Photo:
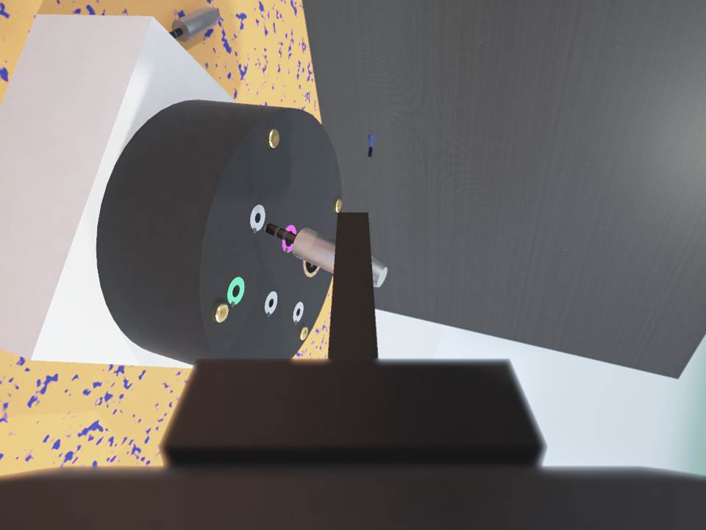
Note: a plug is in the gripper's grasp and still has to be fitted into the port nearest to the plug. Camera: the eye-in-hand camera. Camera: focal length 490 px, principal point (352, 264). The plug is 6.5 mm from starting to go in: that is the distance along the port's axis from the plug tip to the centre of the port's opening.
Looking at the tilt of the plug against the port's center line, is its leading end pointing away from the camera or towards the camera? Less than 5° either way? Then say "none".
none

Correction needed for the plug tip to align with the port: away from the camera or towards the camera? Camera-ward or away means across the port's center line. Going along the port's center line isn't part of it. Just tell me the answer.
away

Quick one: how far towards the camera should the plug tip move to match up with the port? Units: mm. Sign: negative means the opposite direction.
-3.5

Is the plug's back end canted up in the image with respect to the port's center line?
no

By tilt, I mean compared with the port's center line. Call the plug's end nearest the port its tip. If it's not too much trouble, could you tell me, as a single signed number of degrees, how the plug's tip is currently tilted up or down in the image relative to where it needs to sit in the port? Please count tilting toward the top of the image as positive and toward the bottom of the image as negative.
+11°

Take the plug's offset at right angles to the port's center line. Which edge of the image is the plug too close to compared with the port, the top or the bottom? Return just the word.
bottom

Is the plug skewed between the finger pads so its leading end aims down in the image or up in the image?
up
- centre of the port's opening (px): (257, 217)
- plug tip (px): (267, 227)
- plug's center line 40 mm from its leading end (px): (370, 272)
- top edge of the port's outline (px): (258, 212)
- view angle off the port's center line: 58°
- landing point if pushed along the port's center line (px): (251, 224)
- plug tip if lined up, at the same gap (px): (273, 220)
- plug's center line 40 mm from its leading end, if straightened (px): (377, 247)
